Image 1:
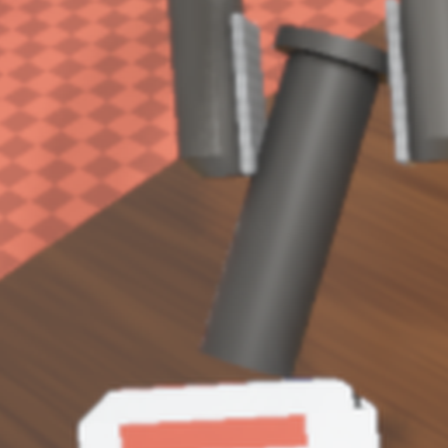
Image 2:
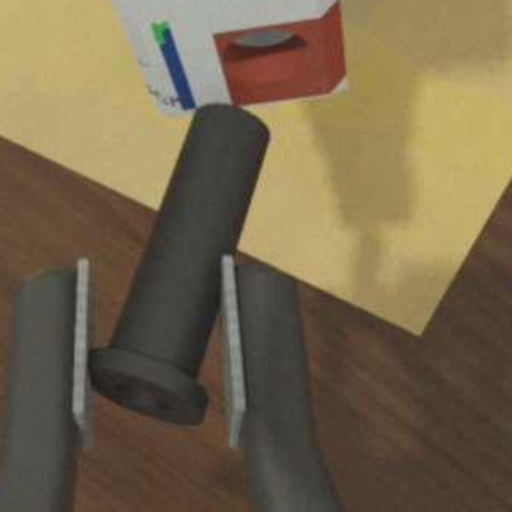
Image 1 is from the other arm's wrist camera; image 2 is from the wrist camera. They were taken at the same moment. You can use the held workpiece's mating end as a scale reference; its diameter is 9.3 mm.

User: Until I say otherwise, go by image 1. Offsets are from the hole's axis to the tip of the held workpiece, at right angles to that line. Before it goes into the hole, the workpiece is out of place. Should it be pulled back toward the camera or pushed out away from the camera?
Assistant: Pulled back
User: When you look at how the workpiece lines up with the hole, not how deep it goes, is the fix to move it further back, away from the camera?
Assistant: No
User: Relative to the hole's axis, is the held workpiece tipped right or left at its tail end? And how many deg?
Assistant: Right, 20°
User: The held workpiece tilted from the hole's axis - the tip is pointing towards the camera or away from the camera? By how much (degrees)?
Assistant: Away, 4°
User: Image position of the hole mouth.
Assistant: [189, 387]
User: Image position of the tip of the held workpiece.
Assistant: [245, 364]
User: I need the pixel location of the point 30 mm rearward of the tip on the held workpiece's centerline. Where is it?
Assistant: [336, 61]
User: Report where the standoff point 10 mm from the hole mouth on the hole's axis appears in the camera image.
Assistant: [183, 274]
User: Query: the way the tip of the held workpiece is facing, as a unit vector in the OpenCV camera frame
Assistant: [-0.29, 0.96, -0.02]
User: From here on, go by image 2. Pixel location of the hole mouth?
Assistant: [265, 57]
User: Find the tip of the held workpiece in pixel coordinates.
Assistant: [231, 127]
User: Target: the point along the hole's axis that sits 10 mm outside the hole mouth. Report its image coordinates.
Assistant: [275, 138]
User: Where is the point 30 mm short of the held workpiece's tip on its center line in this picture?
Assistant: [146, 381]
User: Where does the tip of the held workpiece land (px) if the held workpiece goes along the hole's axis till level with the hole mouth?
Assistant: [230, 114]
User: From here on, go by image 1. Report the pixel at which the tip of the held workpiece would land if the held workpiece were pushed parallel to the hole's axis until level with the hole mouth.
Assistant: [246, 383]
